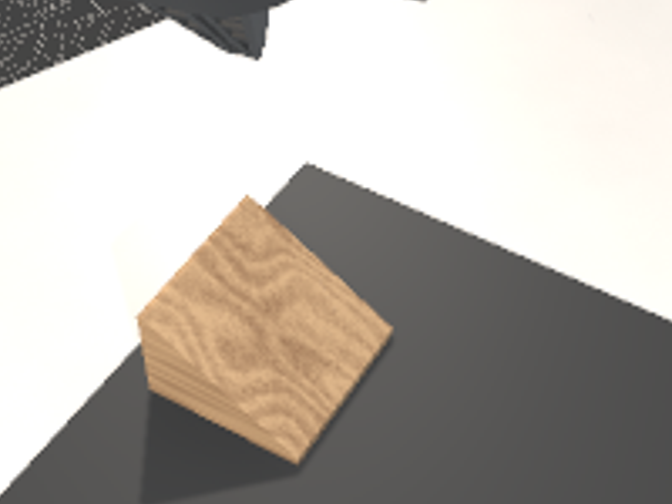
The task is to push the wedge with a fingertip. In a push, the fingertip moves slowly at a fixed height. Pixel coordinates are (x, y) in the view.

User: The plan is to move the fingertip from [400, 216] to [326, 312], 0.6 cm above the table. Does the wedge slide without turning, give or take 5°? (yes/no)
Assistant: no

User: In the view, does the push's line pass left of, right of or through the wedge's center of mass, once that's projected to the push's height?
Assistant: Right of it

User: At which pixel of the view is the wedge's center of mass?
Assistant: [251, 327]

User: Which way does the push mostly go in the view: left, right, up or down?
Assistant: down
